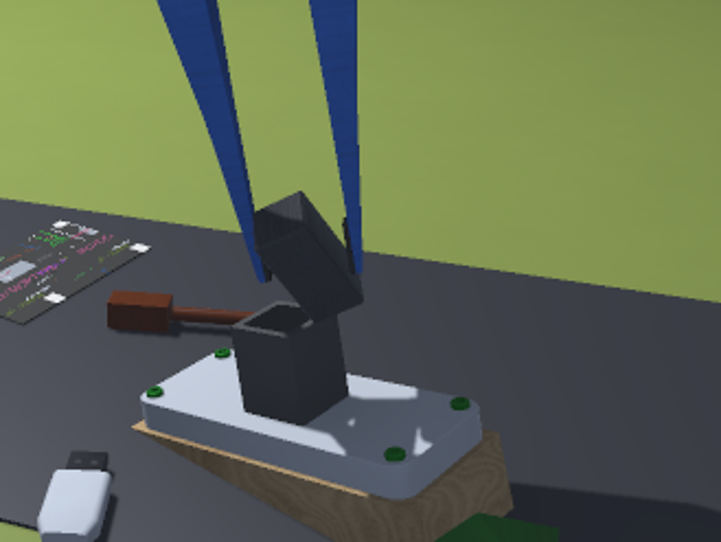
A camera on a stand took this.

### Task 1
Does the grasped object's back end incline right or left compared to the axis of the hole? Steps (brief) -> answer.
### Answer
Tip at (337, 294)
30 mm back along its center line: (288, 233)
If it were straight, that would be at (322, 201)
The difference has a component of 38.9 px left
At about 3.32 px/mm, that's 38.9 / 3.32 = 11.7 mm
Its back end leans asin(11.7 / 30) = 23° that way, so its tip points right
Final answer: left
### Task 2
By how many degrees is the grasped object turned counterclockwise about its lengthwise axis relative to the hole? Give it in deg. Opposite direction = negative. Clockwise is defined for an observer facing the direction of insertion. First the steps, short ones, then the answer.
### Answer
Across its tip, its midline runs from (314, 304) to (360, 284)
Matched to the hole, that would run from (317, 292) to (357, 296)
So it's rolled about 34° counterclockwise
Final answer: 34
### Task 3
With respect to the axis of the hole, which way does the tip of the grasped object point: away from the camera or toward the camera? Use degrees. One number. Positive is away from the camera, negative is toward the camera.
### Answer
25
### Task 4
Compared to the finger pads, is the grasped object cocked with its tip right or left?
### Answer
right
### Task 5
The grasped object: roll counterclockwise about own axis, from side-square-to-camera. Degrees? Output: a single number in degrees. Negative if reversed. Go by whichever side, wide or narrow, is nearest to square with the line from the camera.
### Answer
-22
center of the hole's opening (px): (282, 318)
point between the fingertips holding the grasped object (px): (310, 274)
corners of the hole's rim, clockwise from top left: (241, 325), (278, 303), (324, 311), (287, 333)
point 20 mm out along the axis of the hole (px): (273, 257)
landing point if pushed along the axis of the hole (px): (340, 313)
